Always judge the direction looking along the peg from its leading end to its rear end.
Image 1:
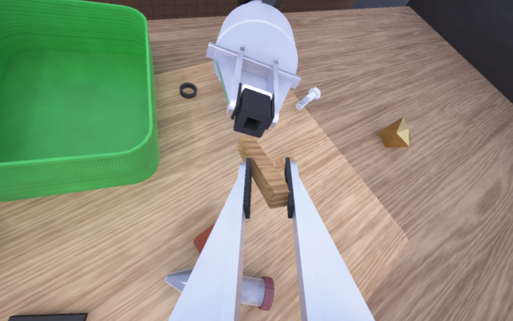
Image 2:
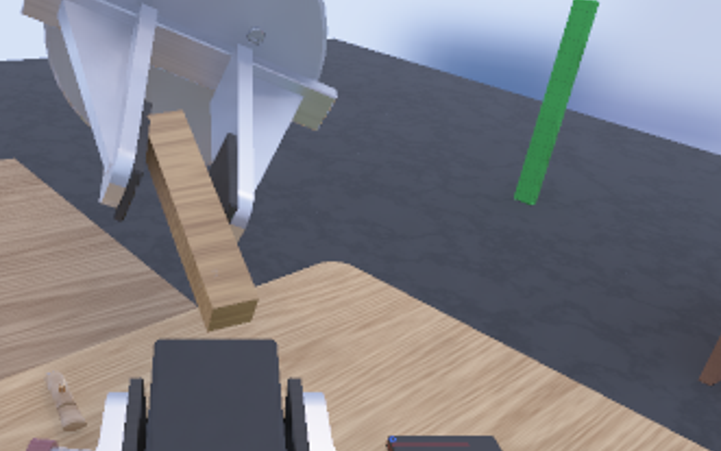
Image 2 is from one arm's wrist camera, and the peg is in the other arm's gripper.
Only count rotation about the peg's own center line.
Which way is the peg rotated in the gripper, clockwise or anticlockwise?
anticlockwise

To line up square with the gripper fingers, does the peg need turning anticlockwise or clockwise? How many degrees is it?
clockwise, 17°
